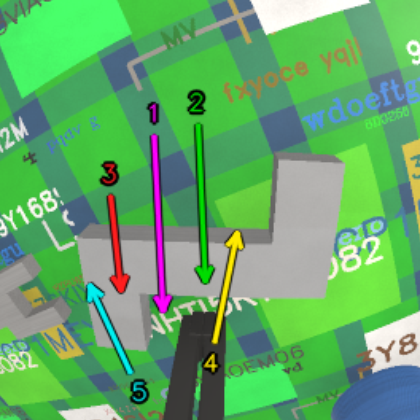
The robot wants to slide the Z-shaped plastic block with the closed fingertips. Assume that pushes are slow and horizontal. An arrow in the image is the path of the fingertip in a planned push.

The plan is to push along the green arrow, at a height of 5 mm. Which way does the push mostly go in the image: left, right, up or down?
down

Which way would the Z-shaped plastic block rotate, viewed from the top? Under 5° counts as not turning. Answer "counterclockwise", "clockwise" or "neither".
neither
